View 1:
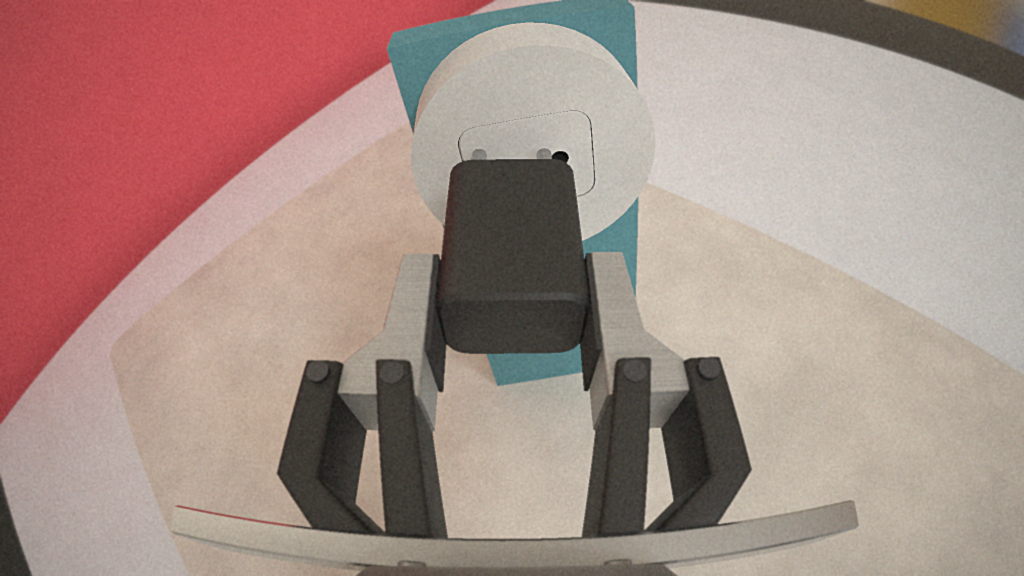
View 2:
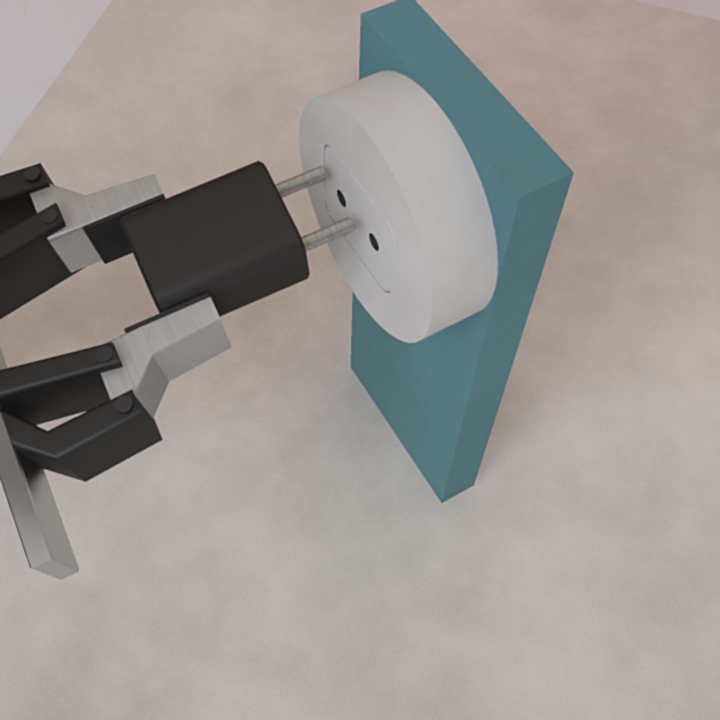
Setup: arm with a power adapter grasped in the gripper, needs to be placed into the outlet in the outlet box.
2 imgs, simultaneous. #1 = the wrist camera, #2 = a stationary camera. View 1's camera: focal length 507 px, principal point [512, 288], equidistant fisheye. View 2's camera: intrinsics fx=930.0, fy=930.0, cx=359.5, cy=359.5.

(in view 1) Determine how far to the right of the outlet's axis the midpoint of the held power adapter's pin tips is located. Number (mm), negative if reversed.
-4.7

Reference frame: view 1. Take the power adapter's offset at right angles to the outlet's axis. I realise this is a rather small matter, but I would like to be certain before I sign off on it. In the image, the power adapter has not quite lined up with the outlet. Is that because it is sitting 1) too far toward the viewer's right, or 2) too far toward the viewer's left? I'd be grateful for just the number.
2

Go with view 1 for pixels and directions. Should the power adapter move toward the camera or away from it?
away

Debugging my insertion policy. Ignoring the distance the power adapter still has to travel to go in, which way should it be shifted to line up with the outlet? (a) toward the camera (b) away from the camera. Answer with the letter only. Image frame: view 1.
b

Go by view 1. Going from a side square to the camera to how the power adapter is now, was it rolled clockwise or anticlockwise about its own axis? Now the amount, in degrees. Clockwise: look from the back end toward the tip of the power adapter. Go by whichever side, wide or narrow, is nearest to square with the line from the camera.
0.0°

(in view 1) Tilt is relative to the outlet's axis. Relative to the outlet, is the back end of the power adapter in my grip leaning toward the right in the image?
No

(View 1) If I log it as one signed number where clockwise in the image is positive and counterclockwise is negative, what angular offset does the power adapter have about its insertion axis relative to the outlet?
8.3°

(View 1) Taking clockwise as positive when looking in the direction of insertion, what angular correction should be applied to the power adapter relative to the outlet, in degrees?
-8.3°

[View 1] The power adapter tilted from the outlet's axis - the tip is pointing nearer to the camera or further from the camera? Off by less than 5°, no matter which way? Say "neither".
Nearer

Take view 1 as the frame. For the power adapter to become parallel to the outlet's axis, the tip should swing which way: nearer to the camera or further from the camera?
Further

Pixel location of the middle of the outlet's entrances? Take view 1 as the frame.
[529, 163]

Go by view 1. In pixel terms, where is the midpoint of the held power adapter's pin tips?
[511, 152]

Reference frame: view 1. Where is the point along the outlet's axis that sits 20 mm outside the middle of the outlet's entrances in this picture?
[537, 202]

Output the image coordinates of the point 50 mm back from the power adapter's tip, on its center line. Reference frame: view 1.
[512, 292]

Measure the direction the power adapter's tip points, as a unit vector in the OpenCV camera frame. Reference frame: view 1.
[-0.01, -0.82, 0.58]

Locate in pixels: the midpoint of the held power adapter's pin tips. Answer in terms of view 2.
[339, 197]

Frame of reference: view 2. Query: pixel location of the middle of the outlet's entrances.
[357, 219]

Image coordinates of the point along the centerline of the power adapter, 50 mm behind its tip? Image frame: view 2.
[178, 264]

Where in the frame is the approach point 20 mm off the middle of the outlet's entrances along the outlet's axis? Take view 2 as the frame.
[297, 246]

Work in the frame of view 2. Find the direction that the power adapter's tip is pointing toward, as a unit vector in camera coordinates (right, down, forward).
[0.90, -0.41, 0.13]

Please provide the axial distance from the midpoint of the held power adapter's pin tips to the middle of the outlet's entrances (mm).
3.5 mm

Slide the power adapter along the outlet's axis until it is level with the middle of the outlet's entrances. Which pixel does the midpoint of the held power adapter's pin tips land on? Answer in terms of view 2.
[349, 192]

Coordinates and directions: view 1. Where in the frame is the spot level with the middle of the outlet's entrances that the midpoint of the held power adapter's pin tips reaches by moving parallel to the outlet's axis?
[510, 146]

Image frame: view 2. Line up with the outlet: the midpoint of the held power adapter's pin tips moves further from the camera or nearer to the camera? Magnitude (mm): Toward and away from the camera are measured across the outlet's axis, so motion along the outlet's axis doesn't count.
Further, 3.0 mm
